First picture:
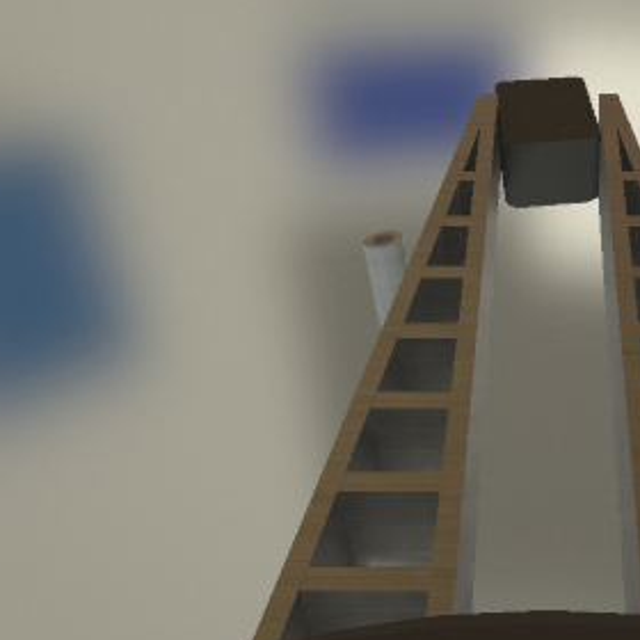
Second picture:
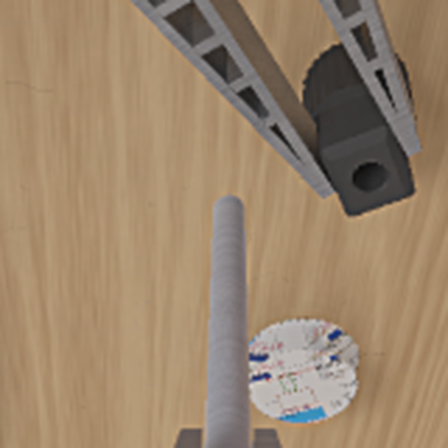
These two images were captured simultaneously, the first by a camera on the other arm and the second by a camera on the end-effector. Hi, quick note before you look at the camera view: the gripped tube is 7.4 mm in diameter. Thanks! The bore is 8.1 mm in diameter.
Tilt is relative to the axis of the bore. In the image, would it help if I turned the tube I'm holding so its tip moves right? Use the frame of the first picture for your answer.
Yes

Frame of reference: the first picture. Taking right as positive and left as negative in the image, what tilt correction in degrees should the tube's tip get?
5°

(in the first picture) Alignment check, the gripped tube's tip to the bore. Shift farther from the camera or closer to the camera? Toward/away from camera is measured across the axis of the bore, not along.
farther

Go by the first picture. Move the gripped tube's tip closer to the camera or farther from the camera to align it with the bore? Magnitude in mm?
farther, 9.2 mm

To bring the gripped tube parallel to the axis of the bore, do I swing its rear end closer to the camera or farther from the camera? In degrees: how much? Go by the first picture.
farther, 16°
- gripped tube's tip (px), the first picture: [382, 239]
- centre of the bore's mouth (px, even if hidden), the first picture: [547, 178]
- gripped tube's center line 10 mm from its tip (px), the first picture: [392, 287]
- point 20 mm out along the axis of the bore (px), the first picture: [547, 256]
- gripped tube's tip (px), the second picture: [229, 210]
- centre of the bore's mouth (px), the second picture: [370, 178]
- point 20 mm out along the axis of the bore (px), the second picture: [380, 235]
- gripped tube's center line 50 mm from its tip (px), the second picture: [228, 307]
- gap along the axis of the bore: 4.4 mm
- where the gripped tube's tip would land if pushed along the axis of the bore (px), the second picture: [228, 198]
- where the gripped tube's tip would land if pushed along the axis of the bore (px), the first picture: [380, 220]

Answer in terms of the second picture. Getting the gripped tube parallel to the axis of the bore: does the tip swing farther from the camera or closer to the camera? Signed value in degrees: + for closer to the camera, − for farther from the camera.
17

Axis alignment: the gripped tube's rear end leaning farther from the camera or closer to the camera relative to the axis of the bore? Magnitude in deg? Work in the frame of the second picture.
closer, 17°
